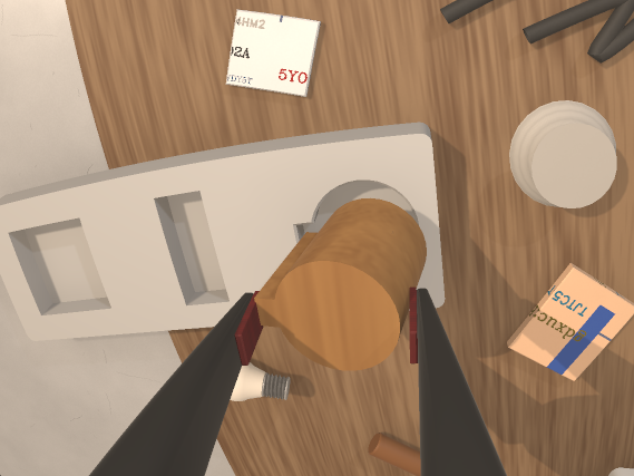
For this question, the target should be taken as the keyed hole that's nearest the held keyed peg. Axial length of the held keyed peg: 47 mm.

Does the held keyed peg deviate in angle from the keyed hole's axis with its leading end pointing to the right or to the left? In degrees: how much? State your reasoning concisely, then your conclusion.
Leading end at [374, 247]
30 mm back along its center line: [351, 289]
If it were straight, that would be at [368, 287]
The difference has a component of 17.0 px to the left
At about 3.12 px/mm, that's 17.0 / 3.12 = 5.4 mm
Its rear end leans asin(5.4 / 30) = 10° that way, so its leading end points to the right
=> Right, 10 degrees
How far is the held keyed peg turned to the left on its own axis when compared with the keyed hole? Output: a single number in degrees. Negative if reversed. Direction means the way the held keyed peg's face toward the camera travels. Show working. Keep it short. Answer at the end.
Across its leading end, its midline runs from [315, 244] to [435, 251]
Matched to the keyed hole, that would run from [316, 248] to [435, 247]
So it's rolled about 4° to the right
=> -4
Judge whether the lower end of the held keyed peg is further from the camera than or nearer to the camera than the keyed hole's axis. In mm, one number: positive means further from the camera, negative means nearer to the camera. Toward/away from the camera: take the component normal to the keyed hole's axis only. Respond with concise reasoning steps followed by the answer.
Leading end at [374, 247], keyed hole at [364, 231]
Gap along the axis ≈ 8.7 mm
Pushed straight in, it lands at [375, 238]
Its miss has a component of 4.7 px further from the camera
Scale that way ≈ 2.4 px/mm
Offset = 4.7 / 2.4 = 2.0 mm
=> 2.0
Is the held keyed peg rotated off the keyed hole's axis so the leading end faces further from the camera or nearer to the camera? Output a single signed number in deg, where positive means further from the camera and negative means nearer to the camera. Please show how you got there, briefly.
Leading end at [374, 247]
30 mm back along its center line: [351, 289]
If it were straight, that would be at [368, 287]
The difference has a component of 5.8 px further from the camera
At about 2.72 px/mm, that's 5.8 / 2.72 = 2.1 mm
Its rear end leans asin(2.1 / 30) = 4° that way, so its leading end points nearer to the camera
=> -4
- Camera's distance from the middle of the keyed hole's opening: 20.9 cm
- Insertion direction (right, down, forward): [-0.02, -0.51, 0.86]
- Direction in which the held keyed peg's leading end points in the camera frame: [0.18, -0.53, 0.83]
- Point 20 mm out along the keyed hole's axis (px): [360, 254]
